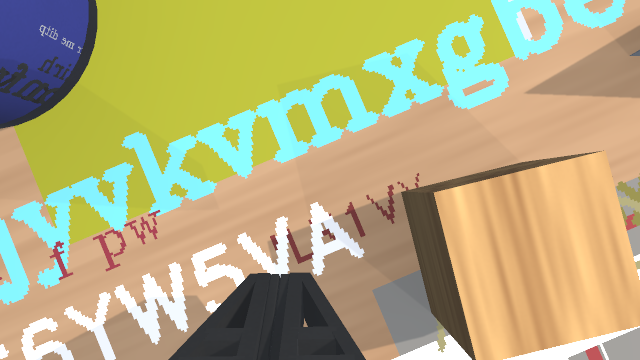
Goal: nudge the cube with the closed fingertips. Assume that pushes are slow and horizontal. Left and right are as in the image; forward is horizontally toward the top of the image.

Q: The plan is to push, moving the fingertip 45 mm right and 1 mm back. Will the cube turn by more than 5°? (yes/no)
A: yes

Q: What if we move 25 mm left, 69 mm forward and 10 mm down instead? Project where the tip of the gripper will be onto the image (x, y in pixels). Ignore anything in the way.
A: (186, 9)

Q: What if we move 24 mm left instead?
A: (176, 290)

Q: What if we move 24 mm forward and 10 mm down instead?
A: (285, 183)

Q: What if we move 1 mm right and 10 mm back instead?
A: (285, 333)
